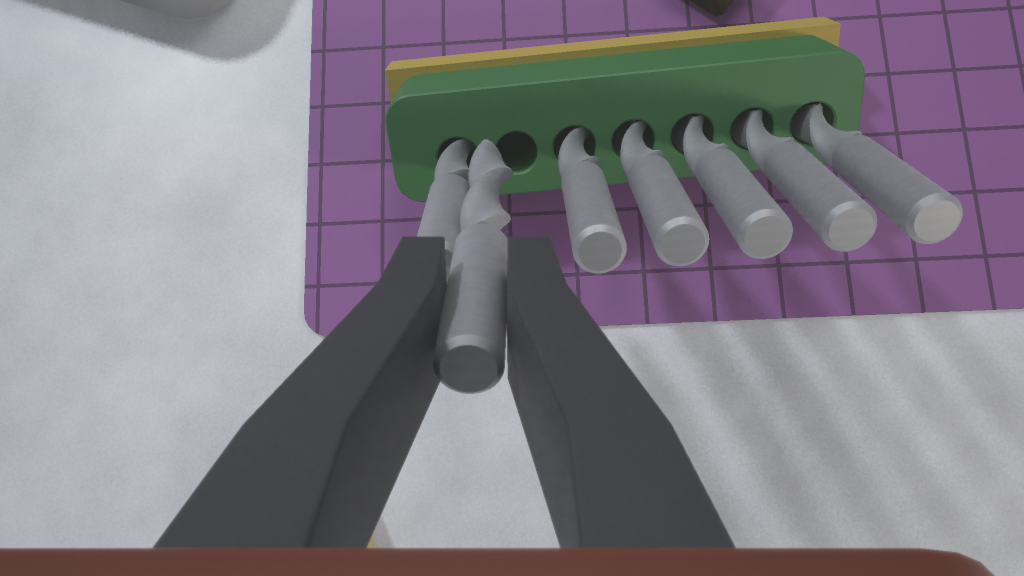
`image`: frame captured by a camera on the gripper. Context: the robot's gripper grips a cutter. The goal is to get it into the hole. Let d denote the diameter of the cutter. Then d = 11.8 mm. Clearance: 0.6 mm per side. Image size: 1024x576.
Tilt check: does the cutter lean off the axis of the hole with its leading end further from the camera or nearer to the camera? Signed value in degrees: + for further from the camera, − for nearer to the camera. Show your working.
Leading end at [492, 158]
50 mm back along its center line: [483, 235]
If it were straight, that would be at [487, 229]
The difference has a component of 5.9 px further from the camera
At about 4.18 px/mm, that's 5.9 / 4.18 = 1.4 mm
Its back end leans asin(1.4 / 50) = 2° that way, so its leading end points nearer to the camera
So: -2

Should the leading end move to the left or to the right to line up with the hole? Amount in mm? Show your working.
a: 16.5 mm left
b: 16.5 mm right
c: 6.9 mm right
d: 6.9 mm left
Leading end at [492, 158], hole at [516, 152]
Gap along the axis ≈ 21.8 mm
Pushed straight in, it lands at [494, 136]
Its miss has a component of 22.7 px to the left
Scale that way ≈ 3.29 px/mm
Offset = 22.7 / 3.29 = 6.9 mm
So: c

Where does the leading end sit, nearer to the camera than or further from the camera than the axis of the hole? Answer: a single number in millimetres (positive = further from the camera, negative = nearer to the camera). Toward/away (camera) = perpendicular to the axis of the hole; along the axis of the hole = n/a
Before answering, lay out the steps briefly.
Leading end at [492, 158], hole at [516, 152]
Gap along the axis ≈ 21.8 mm
Pushed straight in, it lands at [494, 136]
Its miss has a component of 16.2 px nearer to the camera
Scale that way ≈ 3.2 px/mm
Offset = 16.2 / 3.2 = 5.1 mm
So: -5.1

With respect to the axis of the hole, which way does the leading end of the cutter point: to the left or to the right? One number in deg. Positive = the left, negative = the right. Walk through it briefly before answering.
Leading end at [492, 158]
50 mm back along its center line: [483, 235]
If it were straight, that would be at [487, 229]
The difference has a component of 3.5 px to the left
At about 4.55 px/mm, that's 3.5 / 4.55 = 0.8 mm
Its back end leans asin(0.8 / 50) = 1° that way, so its leading end points to the right
So: -1
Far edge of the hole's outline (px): [515, 173]
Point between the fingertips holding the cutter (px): [477, 283]
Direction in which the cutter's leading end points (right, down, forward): [0.02, -0.49, 0.87]
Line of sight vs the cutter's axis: 20°
